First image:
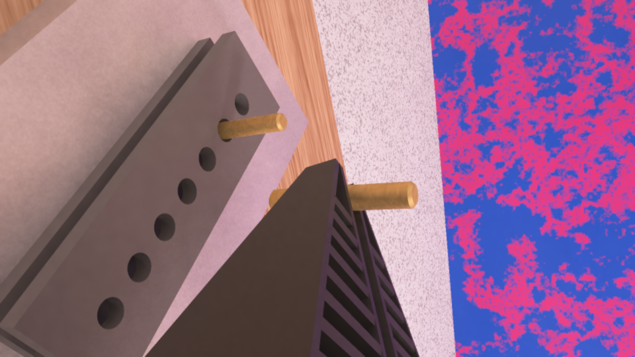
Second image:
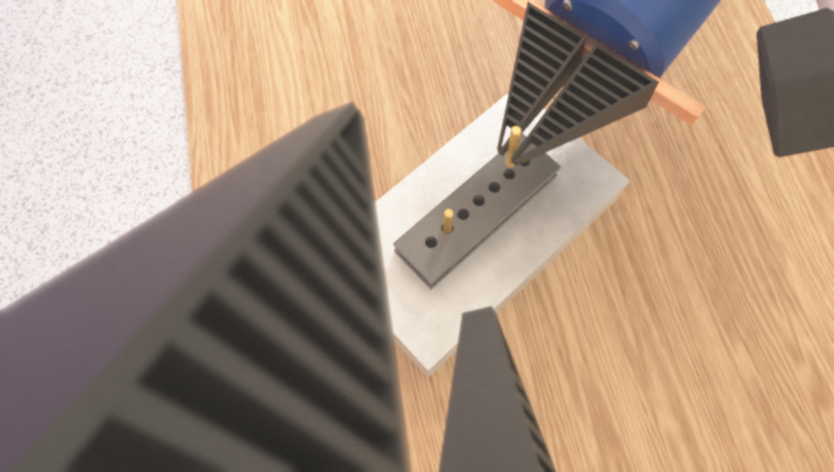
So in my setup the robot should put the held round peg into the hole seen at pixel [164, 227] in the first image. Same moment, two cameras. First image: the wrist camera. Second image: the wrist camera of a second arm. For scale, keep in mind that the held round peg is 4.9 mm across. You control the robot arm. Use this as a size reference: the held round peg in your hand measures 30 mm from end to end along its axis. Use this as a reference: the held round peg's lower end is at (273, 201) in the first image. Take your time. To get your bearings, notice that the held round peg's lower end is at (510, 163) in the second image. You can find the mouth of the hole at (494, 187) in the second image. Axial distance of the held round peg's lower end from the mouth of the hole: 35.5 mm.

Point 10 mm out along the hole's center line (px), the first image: (195, 226)
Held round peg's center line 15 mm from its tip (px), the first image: (340, 198)
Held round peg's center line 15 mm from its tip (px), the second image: (513, 147)
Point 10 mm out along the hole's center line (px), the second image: (496, 178)
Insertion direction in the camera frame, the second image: [0.02, 0.37, 0.93]
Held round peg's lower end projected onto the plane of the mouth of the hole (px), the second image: (501, 195)
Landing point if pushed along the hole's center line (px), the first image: (150, 209)

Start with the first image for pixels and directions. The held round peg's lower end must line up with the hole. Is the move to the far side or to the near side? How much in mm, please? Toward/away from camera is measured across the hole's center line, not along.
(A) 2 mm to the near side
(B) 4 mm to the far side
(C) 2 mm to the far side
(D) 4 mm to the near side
B

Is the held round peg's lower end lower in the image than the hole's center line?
No

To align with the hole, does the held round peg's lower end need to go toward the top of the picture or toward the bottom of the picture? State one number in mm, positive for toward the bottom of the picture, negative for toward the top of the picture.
4

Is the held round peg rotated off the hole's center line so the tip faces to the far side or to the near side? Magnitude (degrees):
2.4° to the near side

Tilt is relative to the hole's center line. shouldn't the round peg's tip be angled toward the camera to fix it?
no

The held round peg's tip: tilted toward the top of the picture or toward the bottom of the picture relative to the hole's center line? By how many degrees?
0.7° up
